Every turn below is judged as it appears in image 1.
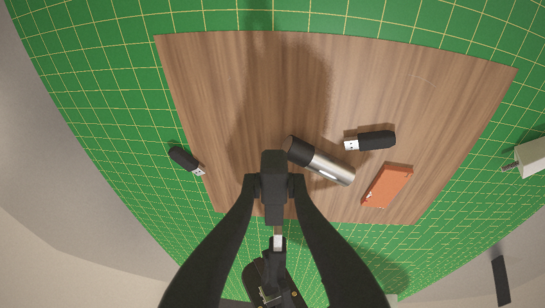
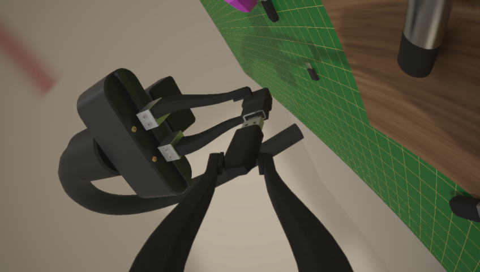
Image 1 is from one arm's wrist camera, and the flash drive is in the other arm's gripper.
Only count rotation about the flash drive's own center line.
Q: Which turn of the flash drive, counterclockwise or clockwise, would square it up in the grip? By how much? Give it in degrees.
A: 26° counterclockwise

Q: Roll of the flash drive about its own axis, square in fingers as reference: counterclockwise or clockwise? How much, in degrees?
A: 26° clockwise
